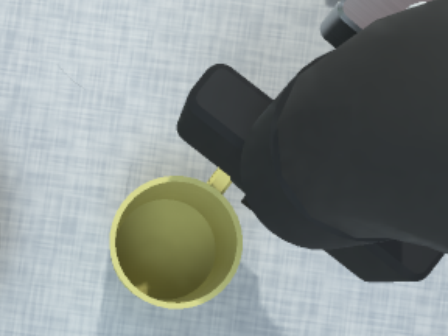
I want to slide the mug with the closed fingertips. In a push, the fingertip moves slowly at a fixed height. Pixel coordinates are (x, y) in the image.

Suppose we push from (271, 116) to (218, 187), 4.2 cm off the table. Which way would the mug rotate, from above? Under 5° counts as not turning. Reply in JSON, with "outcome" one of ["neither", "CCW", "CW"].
{"outcome": "neither"}
